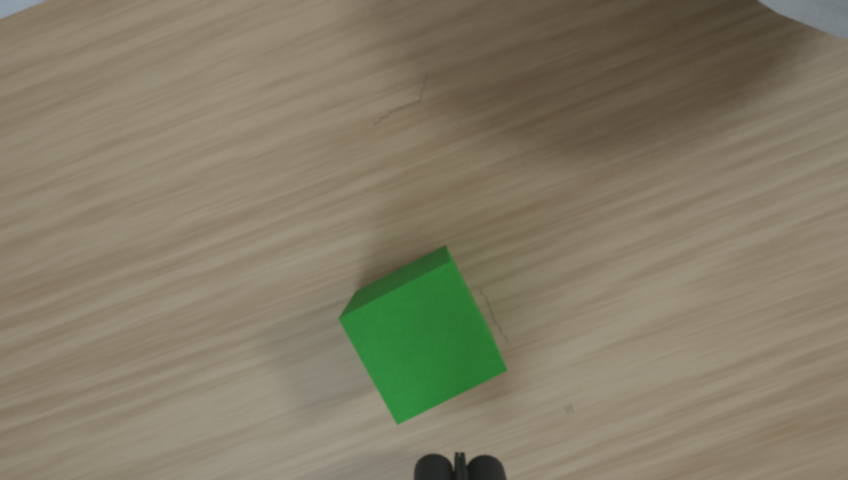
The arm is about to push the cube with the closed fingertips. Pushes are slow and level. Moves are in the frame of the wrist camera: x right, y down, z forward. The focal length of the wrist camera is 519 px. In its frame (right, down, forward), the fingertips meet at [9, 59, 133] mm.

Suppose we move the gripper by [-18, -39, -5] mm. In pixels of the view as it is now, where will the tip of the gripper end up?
[388, 322]

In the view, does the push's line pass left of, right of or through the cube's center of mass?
Left of it

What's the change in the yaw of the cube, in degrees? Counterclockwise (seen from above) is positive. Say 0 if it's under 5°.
-45

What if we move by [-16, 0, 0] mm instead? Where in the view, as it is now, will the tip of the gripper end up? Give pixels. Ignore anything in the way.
[397, 471]
